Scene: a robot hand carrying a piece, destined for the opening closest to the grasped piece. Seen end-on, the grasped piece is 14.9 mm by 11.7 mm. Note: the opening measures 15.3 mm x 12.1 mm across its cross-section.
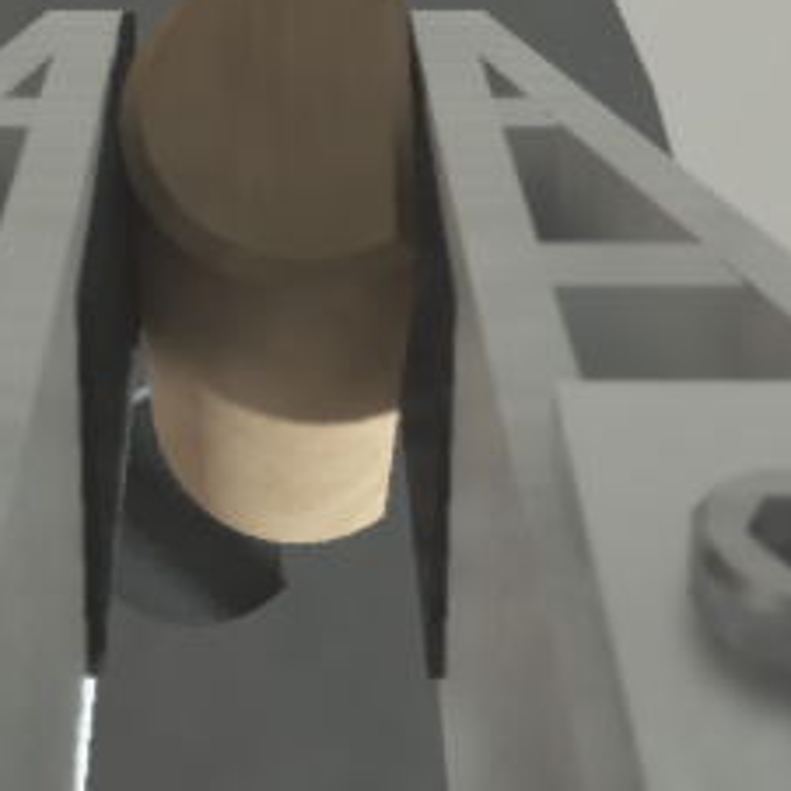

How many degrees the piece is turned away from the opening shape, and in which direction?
11° clockwise
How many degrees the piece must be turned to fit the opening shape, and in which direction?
11° counterclockwise
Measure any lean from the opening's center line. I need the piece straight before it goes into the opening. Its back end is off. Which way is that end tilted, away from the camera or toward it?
Toward the camera.
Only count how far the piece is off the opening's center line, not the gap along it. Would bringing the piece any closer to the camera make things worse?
Yes
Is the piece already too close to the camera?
Yes
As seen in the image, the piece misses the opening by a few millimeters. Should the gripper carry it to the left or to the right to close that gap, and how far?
To the left, 5.3 mm
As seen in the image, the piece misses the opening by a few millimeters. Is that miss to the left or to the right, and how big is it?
To the right, 5.3 mm
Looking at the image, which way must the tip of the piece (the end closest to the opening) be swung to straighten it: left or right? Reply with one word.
left
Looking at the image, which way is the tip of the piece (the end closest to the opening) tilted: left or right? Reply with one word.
right
